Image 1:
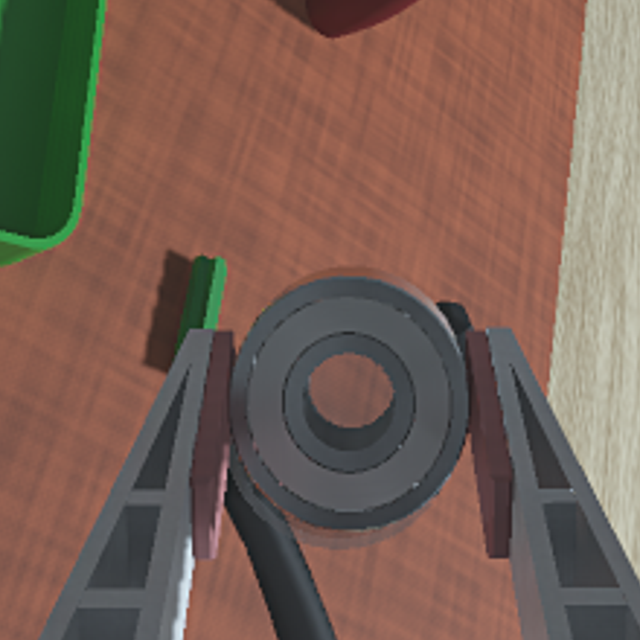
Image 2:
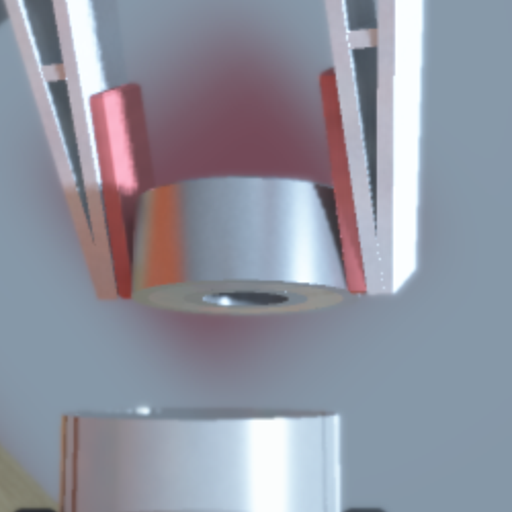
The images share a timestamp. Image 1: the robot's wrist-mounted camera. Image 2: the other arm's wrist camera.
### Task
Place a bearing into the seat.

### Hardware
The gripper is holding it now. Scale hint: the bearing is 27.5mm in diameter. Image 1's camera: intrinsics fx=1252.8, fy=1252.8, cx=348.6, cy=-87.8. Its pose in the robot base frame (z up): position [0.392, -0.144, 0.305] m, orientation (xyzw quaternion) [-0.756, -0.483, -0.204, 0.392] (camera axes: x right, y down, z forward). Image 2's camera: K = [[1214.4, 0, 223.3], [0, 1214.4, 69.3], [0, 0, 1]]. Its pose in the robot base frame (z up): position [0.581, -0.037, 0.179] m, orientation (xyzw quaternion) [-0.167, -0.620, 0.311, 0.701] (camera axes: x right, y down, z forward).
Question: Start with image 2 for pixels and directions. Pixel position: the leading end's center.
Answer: (245, 299)
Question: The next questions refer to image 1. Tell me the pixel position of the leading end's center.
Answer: (351, 382)
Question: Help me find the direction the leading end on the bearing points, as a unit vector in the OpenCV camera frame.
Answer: [0.03, 0.18, 0.98]
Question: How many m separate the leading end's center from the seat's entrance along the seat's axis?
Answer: 0.013 m
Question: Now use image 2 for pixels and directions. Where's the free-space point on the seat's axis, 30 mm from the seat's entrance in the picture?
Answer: (201, 147)
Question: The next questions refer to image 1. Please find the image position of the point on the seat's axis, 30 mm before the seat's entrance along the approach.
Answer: (339, 520)
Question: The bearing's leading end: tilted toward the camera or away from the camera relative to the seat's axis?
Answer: away
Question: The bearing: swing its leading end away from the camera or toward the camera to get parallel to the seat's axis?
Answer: toward
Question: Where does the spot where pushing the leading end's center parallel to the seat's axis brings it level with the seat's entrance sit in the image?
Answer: (351, 353)
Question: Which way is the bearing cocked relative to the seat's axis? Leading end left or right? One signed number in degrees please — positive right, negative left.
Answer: +2
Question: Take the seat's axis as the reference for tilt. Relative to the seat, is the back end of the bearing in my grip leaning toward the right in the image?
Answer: No
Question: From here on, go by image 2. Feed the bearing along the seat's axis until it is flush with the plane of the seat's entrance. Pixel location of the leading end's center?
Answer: (246, 410)
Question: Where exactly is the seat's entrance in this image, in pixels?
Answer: (200, 413)
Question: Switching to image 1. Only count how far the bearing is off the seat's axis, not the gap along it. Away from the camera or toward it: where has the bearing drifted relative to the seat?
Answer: Toward it
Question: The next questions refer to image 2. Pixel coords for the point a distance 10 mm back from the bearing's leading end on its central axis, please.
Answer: (245, 217)
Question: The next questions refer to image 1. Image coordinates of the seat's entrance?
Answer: (340, 428)
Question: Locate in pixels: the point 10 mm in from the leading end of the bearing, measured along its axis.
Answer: (349, 399)
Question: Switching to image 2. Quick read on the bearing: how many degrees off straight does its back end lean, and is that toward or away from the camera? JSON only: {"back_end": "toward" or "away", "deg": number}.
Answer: {"back_end": "away", "deg": 6}
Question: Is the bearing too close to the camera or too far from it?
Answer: Too far
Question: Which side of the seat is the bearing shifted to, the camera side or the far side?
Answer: The far side, 8 mm.
